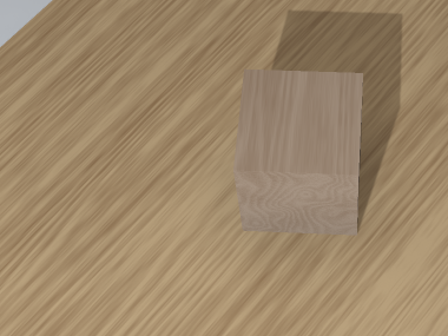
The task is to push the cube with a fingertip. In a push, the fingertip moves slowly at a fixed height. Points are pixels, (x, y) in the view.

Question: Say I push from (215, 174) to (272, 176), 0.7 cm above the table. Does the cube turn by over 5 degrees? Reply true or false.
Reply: false
